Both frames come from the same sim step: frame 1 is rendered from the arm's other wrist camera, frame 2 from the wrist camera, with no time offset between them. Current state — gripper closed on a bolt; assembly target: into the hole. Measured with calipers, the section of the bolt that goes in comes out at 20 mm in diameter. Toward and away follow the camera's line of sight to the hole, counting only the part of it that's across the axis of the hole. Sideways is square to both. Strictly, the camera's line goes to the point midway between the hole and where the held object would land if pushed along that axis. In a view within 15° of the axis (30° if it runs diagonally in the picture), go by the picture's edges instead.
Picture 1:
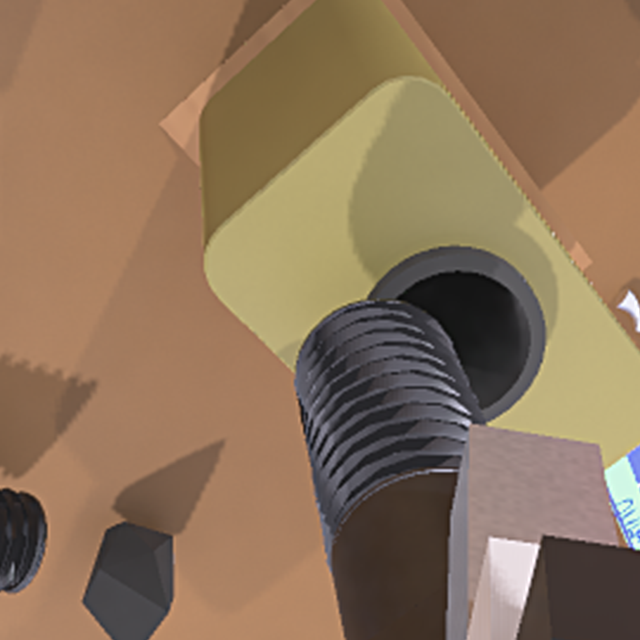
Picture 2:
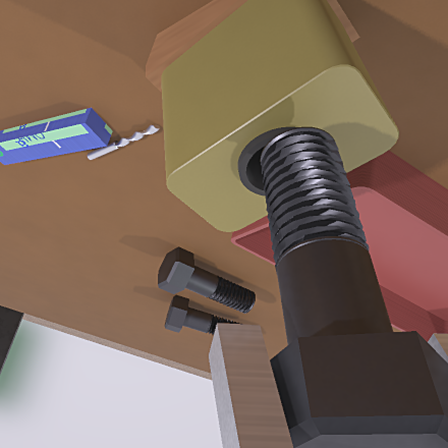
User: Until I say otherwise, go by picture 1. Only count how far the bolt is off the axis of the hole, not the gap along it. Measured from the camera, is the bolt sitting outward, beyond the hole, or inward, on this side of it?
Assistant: Inward
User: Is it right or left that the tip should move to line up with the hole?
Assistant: Right
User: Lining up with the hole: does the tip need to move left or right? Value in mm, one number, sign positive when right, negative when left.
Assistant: +10.1
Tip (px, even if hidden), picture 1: (375, 371)
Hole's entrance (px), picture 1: (453, 347)
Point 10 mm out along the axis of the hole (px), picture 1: (468, 382)
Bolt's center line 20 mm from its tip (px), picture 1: (402, 461)
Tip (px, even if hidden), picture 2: (297, 154)
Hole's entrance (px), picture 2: (281, 167)
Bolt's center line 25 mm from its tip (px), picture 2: (313, 226)
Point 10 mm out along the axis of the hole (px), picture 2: (288, 191)
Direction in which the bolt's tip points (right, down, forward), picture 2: [0.07, -0.78, 0.62]
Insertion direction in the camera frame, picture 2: [0.02, -0.77, 0.64]
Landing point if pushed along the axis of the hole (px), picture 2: (291, 136)
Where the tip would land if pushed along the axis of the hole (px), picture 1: (367, 344)
